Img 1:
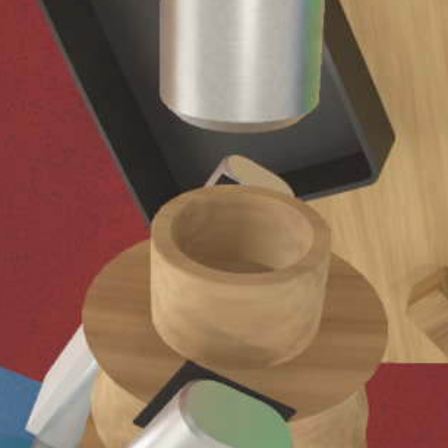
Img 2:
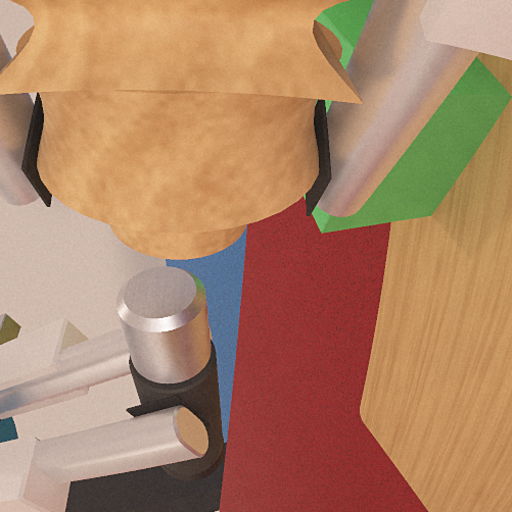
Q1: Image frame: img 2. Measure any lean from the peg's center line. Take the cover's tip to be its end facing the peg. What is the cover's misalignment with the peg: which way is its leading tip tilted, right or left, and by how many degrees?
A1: Left, 5.7 degrees
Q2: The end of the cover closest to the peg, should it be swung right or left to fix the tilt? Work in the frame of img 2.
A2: It should be swung right.
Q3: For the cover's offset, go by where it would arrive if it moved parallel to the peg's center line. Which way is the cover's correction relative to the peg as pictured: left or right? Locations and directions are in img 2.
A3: Left
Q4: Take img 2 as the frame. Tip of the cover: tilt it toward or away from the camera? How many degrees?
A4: Toward, 3.6°
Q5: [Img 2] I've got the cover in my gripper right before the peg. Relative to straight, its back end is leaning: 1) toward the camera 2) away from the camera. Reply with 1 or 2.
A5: 1
